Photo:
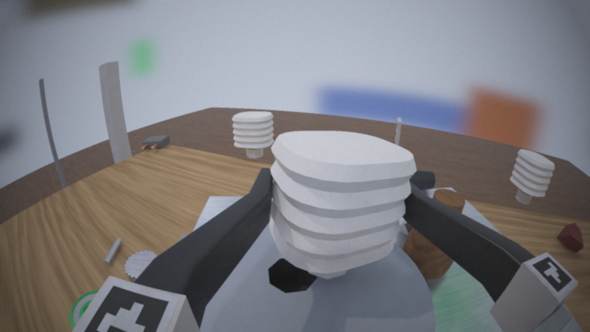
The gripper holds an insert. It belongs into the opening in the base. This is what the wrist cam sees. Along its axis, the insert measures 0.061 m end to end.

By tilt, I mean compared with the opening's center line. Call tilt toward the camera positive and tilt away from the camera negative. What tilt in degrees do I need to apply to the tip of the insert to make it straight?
-4°
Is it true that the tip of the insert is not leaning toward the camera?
No
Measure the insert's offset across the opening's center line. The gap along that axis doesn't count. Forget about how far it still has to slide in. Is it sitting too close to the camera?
No
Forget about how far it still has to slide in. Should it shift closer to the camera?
Yes
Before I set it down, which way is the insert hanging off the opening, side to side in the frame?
Right
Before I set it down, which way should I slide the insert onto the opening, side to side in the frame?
Left
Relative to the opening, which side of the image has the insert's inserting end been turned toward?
Left
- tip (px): [325, 262]
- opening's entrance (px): [292, 273]
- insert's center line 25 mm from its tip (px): [333, 221]
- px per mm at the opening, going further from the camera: 1.5
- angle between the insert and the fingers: 90 deg
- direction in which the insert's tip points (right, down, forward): [-0.06, 0.94, 0.34]
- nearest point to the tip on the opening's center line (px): [292, 268]
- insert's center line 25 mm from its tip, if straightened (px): [330, 223]
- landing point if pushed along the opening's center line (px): [325, 267]
